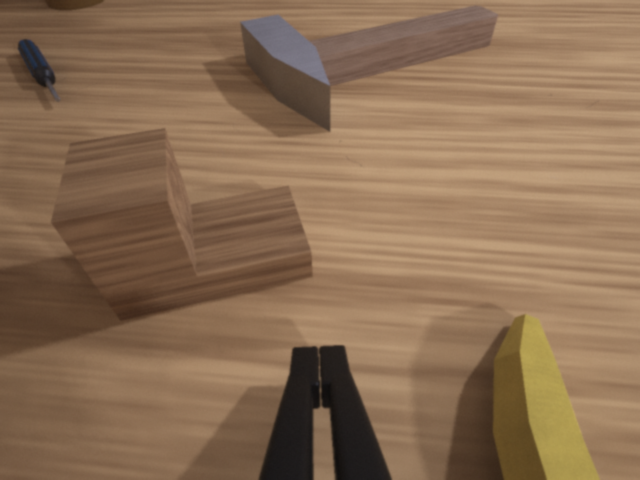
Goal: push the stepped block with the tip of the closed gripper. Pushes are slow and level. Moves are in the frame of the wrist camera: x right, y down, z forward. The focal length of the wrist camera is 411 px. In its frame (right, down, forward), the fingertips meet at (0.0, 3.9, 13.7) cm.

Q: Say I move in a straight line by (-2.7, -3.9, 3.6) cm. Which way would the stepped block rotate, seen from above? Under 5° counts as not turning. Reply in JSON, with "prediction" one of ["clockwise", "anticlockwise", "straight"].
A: {"prediction": "anticlockwise"}

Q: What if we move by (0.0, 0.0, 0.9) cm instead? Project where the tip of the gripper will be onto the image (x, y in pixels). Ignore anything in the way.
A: (319, 349)

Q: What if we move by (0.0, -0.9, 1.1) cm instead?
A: (319, 322)
